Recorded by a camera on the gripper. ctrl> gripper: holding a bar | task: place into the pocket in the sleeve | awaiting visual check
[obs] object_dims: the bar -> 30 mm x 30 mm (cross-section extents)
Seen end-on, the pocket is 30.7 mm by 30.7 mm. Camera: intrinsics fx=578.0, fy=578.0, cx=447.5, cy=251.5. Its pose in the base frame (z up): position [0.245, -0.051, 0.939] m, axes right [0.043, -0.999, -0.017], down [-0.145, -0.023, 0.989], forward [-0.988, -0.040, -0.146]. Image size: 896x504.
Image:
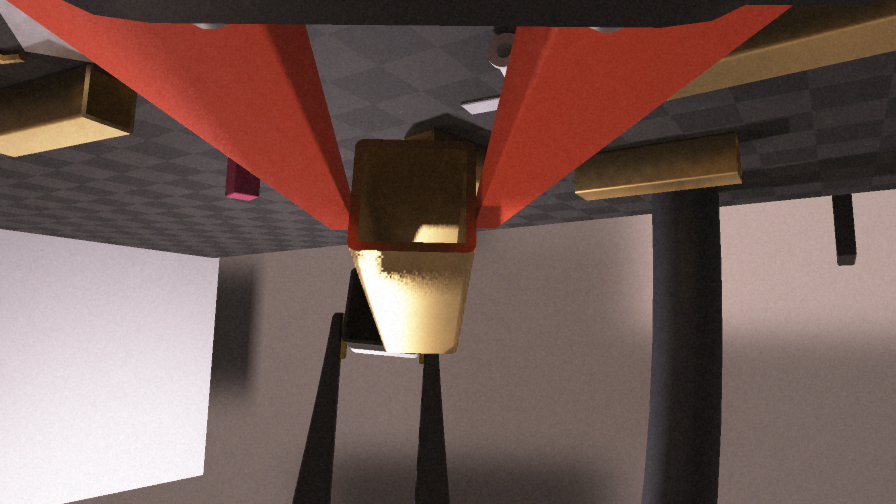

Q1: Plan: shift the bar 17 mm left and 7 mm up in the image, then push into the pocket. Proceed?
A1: Not yet. Swing the bar's rear end 5.2° down in the image, pivoting on its leading end. Twist it 4.1° clockwise, as seen from its rear end. Then make that move, and slide it straight in.
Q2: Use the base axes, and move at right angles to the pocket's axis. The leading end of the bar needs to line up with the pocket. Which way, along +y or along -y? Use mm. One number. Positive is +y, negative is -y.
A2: 17
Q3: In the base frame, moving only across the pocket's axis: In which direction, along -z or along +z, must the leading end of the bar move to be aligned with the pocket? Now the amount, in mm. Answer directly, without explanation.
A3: 7 mm -z
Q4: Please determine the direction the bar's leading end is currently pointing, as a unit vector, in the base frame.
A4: [-0.97, -0.02, 0.23]
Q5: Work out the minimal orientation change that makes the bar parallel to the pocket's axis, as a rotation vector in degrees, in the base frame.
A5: [0, -5, -1]
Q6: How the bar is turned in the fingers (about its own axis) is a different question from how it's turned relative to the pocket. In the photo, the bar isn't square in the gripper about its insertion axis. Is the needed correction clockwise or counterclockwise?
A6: Counterclockwise
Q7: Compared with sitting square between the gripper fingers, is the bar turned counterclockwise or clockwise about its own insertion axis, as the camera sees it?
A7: Clockwise
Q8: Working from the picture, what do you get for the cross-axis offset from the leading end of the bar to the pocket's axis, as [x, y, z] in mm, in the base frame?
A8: [-1.0, 16.9, -6.7]
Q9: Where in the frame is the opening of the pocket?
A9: (384, 307)
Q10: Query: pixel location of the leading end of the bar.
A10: (421, 317)
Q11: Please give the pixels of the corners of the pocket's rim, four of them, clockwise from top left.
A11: (354, 270), (422, 277), (414, 345), (344, 338)
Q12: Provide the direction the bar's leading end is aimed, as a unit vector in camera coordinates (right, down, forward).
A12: [-0.02, 0.37, 0.93]
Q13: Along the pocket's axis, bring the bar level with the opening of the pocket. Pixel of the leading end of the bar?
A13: (421, 323)
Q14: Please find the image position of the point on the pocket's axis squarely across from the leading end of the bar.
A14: (382, 301)
